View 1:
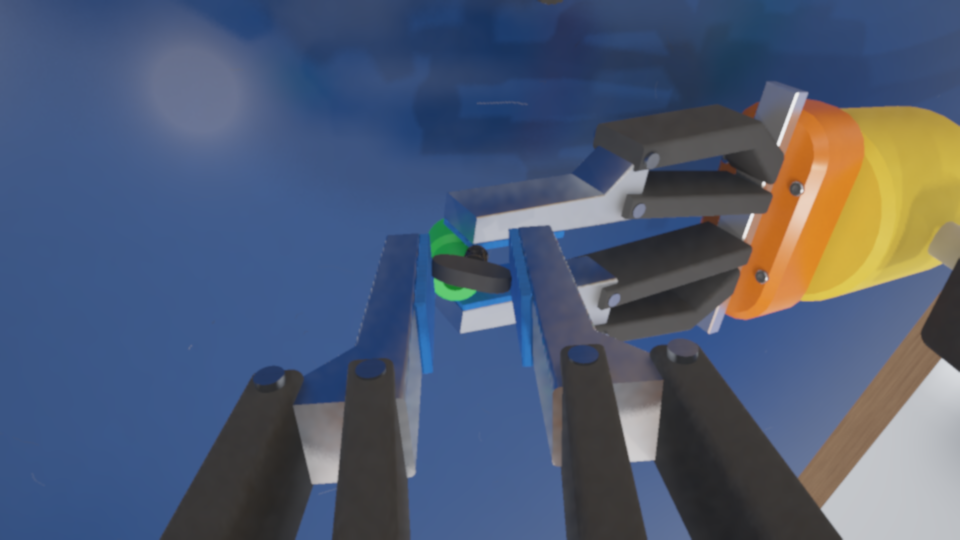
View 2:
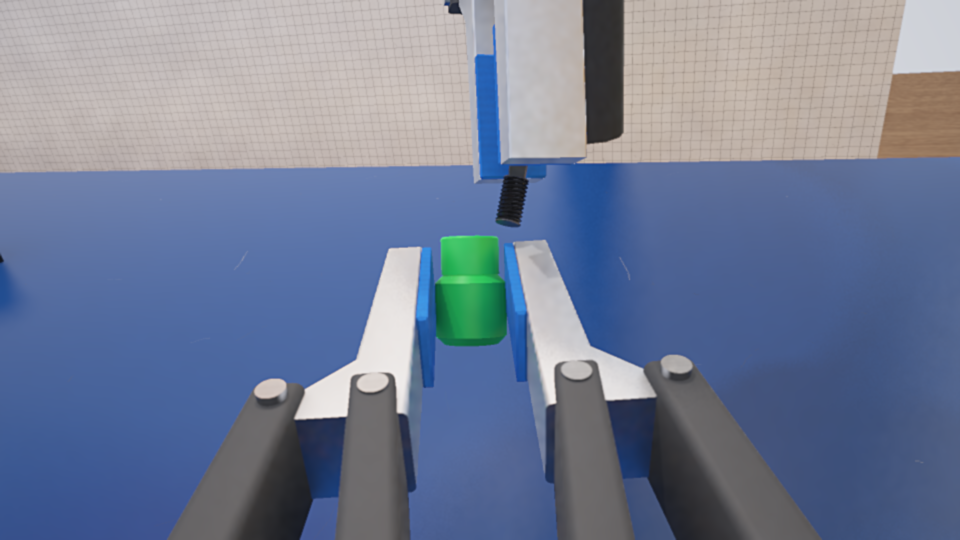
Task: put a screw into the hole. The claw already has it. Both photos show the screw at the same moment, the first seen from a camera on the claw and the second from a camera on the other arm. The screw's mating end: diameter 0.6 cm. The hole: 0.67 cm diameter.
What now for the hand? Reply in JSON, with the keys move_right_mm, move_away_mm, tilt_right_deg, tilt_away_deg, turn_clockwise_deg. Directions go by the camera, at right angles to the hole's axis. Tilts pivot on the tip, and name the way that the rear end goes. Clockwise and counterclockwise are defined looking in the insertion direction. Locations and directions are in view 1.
{"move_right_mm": -5.6, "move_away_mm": 7.7, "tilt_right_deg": 5, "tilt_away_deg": 13, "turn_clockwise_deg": 0}
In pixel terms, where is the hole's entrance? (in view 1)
[455, 279]
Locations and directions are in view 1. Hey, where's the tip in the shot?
[476, 256]
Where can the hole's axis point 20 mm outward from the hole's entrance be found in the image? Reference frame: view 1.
[455, 321]
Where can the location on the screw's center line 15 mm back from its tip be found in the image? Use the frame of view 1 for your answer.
[472, 271]
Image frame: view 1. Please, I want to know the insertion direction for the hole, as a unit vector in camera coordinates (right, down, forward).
[-0.04, -0.45, 0.89]
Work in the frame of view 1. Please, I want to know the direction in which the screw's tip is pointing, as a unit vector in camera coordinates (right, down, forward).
[0.06, -0.24, 0.97]
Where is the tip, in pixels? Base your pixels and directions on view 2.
[507, 224]
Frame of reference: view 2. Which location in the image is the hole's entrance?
[469, 237]
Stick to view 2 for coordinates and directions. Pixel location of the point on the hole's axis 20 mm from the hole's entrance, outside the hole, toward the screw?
[467, 149]
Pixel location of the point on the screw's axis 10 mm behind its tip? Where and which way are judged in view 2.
[515, 181]
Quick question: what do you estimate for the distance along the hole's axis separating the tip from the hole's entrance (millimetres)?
2.5 mm
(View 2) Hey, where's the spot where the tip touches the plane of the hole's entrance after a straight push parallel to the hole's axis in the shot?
[507, 235]
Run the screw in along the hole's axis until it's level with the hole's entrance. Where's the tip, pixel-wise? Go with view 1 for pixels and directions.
[476, 251]
